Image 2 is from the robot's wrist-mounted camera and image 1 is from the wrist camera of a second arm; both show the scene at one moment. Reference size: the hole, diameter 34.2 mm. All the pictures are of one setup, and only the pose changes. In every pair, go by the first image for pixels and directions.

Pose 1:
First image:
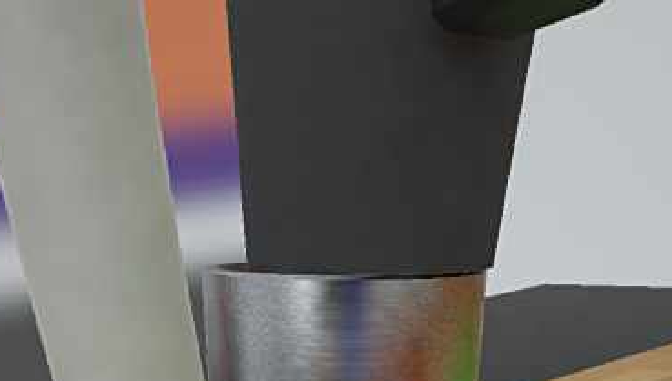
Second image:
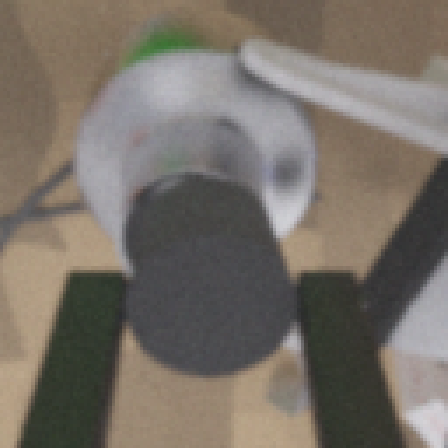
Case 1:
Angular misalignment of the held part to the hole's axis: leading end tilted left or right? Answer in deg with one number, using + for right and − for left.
-1

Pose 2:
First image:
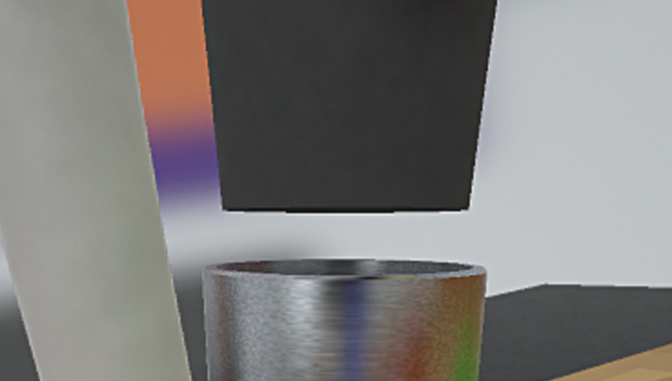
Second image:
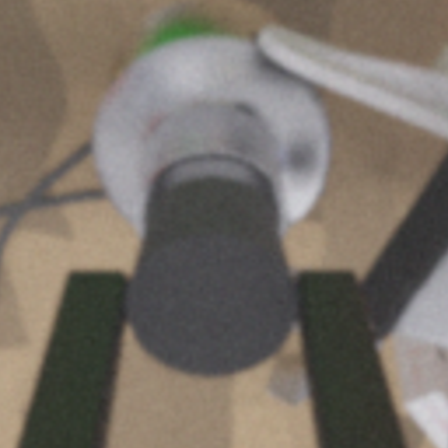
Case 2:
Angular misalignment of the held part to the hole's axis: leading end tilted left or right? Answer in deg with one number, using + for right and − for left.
0

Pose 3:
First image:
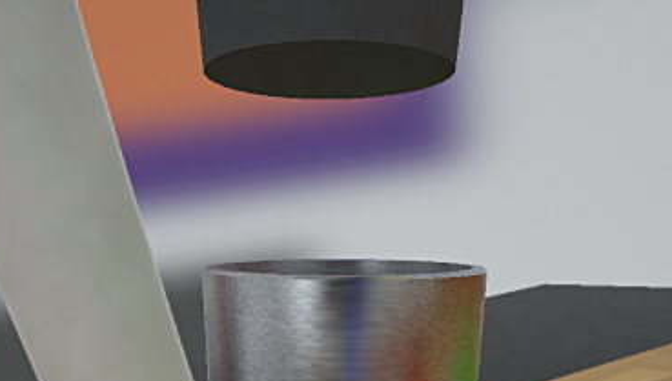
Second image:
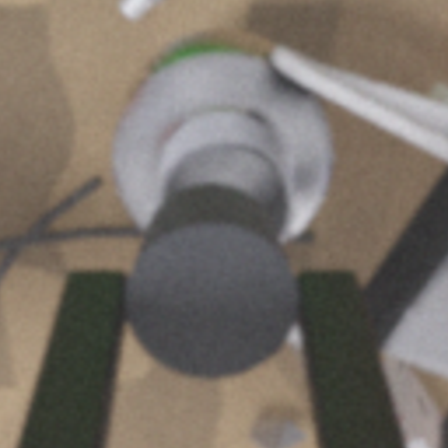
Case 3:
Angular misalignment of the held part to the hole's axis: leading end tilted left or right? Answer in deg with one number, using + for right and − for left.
0
